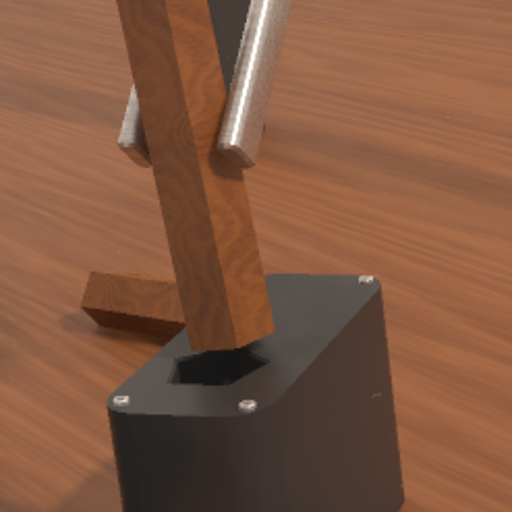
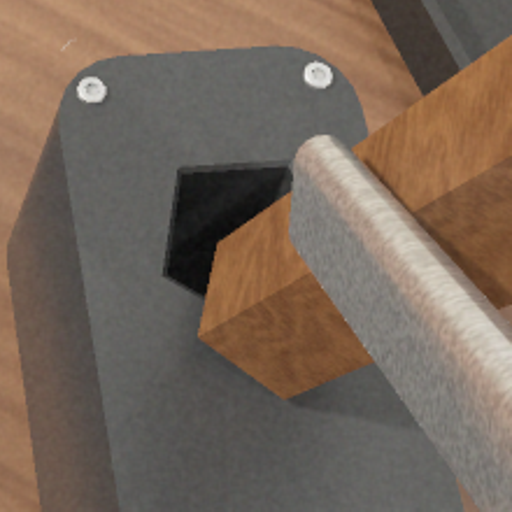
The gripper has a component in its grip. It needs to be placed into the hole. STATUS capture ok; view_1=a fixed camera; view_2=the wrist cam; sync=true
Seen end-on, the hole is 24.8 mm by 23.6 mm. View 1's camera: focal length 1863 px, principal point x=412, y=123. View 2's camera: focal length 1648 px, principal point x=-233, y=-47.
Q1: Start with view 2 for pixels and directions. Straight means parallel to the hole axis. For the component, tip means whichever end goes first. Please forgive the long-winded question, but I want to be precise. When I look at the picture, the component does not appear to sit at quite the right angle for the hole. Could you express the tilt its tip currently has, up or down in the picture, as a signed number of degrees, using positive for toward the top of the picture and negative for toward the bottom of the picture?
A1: +3°
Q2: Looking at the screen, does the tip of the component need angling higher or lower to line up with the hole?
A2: Lower
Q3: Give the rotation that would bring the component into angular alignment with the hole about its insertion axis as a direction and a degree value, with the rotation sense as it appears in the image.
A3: anticlockwise 4 deg
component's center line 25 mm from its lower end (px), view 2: x=352, y=269
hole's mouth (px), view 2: x=251, y=239
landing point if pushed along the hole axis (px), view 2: x=267, y=318
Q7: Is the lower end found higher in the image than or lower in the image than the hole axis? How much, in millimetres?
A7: lower, 11.2 mm
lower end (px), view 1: x=231, y=338
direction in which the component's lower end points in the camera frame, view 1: [0.19, 0.97, 0.15]
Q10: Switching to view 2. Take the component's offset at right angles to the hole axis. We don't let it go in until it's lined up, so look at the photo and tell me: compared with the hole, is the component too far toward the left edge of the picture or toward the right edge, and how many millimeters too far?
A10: Toward the right edge, 0.7 mm
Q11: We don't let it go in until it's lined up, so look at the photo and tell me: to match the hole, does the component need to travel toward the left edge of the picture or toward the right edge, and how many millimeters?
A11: Toward the left edge, 0.7 mm
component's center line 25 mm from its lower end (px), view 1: x=211, y=244
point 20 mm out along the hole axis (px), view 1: x=205, y=291
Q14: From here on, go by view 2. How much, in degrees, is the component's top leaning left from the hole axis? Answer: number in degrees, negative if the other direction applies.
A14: -7
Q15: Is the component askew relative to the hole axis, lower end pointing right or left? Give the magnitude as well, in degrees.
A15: left, 7°
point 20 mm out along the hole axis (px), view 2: x=289, y=191
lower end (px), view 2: x=273, y=312
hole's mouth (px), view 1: x=215, y=366
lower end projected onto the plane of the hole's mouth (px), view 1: x=233, y=349
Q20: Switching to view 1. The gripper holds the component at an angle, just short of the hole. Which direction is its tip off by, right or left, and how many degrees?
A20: Right, 4 degrees
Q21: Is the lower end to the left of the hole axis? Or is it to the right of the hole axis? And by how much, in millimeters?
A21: right, 5.0 mm
